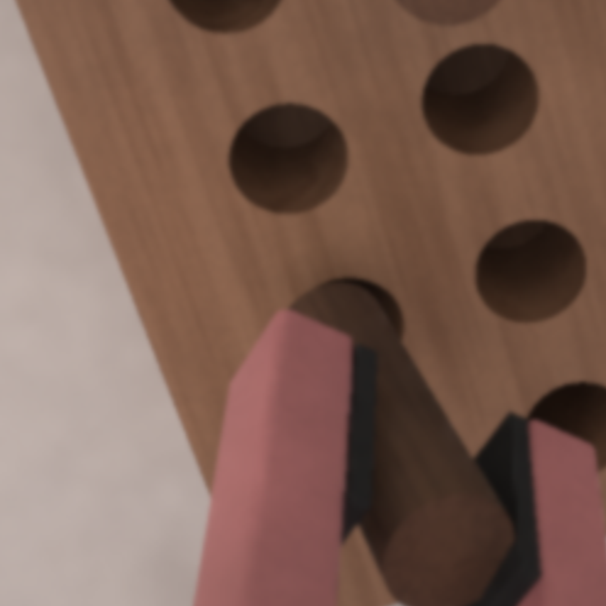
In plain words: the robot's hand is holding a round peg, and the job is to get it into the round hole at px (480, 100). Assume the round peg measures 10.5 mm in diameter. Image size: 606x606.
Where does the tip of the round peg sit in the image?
(331, 332)
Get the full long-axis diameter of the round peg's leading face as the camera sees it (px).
111 px
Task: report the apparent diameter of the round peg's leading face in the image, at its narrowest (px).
93 px
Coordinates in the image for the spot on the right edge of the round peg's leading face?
(382, 314)
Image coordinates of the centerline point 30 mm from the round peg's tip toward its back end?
(428, 515)
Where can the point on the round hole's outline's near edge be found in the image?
(469, 45)
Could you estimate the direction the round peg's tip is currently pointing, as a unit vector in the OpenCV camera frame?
[-0.33, -0.32, 0.89]
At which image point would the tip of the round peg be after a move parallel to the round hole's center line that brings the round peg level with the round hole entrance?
(329, 315)
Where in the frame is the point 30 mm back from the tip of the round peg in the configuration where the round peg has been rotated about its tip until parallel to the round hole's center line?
(350, 517)
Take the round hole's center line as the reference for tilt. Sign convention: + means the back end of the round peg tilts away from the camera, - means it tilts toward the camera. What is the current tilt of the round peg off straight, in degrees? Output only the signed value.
+4
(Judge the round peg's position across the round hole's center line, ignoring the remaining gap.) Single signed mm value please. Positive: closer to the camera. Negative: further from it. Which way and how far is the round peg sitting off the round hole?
-18
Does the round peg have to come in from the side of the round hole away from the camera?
Yes
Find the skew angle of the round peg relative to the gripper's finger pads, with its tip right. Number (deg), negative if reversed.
-11
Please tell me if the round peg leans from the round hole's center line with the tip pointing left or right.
left
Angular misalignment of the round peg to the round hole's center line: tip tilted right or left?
left
